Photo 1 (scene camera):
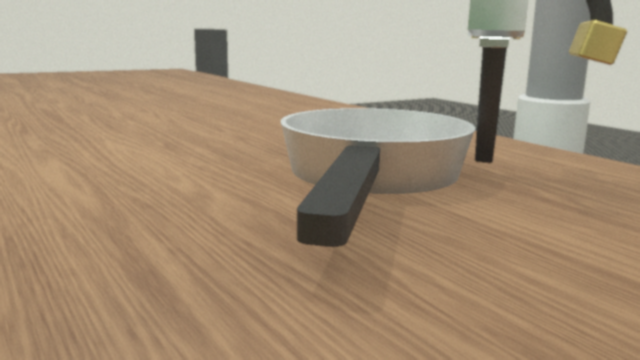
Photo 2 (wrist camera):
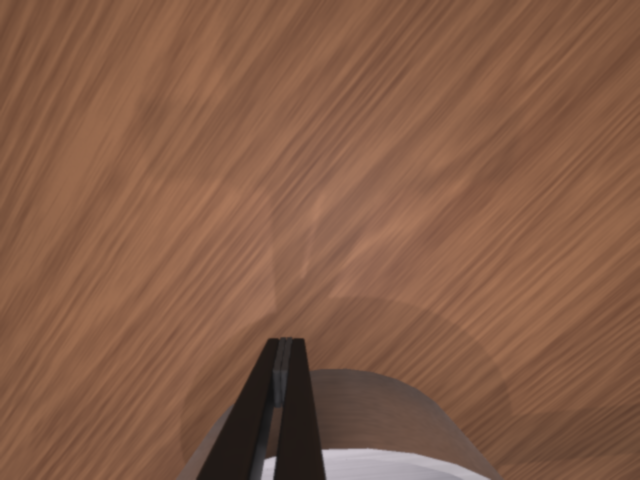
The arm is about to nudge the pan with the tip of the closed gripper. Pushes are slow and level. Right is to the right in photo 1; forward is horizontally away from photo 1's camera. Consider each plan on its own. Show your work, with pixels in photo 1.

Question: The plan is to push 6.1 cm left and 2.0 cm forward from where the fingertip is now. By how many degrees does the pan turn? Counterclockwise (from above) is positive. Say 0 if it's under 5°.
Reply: Center of mass: (373, 157)
Path: (483, 161) to (399, 154)
Looking along the push, its line passes 3.0 cm right of the center of mass.
Pushing on the right turns it counterclockwise.
Answer: 17

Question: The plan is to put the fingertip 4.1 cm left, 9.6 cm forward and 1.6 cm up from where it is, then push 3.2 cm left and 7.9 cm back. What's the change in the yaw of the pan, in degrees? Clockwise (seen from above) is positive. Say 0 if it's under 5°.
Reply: Center of mass: (373, 157)
Path: (411, 119) to (386, 135)
Looking along the push, its line passes 0.3 cm left of the center of mass.
That leaves almost no lever to turn it.
Answer: 0

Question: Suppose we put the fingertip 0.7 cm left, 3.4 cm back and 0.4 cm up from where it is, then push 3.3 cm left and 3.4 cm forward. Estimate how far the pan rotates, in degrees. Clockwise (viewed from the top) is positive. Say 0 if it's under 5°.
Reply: Center of mass: (373, 157)
Path: (488, 167) to (432, 155)
Looking along the push, its line passes 3.5 cm right of the center of mass.
Pushing on the right turns it counterclockwise.
Answer: -18
